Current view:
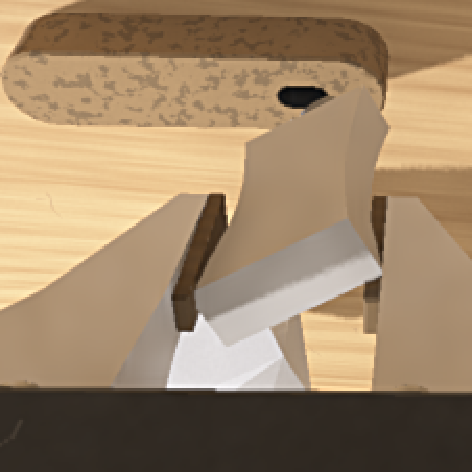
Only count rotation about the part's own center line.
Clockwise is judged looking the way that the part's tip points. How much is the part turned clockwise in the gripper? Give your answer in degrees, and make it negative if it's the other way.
-29
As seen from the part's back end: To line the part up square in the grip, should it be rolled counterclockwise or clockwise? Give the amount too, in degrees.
29° clockwise
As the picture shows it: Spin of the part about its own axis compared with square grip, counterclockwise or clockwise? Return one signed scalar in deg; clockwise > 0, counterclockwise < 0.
-29
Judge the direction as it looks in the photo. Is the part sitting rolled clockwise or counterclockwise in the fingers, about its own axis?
Counterclockwise
